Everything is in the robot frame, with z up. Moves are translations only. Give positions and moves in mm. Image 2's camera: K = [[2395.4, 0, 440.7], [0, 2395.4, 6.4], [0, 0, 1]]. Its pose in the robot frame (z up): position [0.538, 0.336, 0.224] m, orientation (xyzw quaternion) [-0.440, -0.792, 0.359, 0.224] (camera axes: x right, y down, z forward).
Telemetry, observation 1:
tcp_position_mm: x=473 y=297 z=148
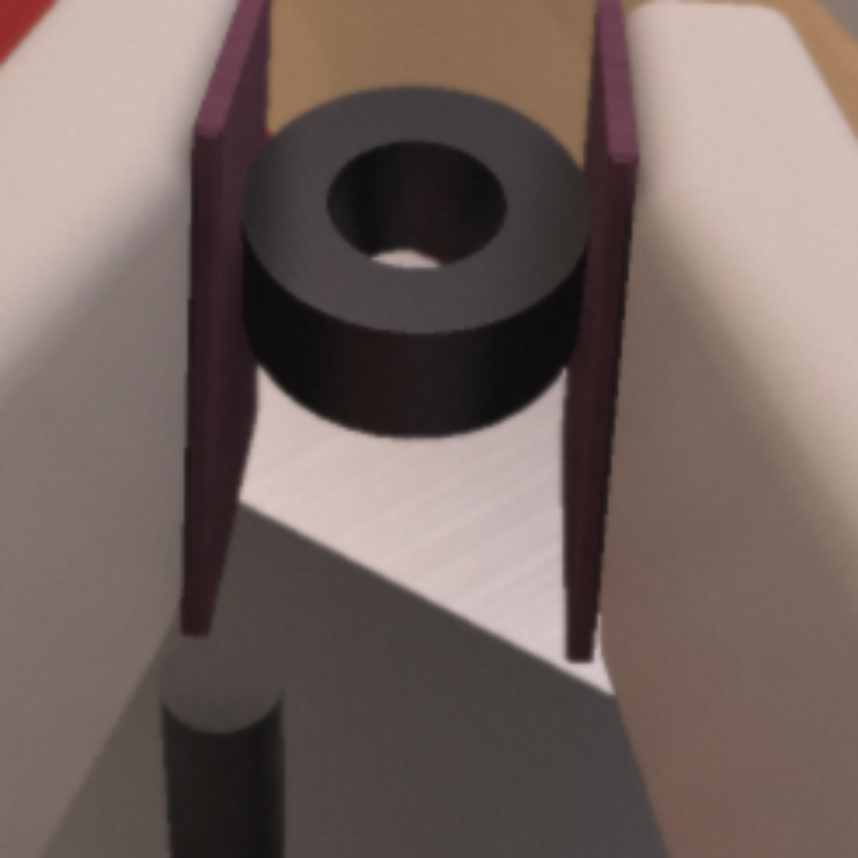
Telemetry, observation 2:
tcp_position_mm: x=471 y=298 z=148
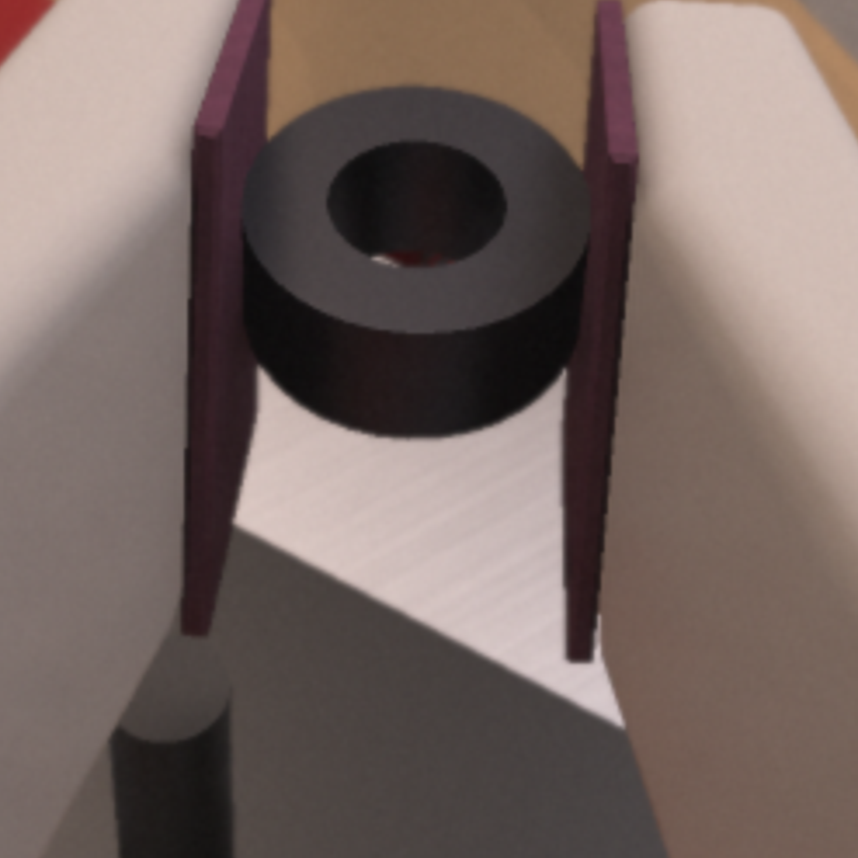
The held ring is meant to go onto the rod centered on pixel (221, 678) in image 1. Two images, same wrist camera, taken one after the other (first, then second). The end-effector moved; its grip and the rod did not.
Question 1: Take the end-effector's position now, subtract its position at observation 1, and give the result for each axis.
x=-2 y=1 z=0
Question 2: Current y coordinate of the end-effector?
298
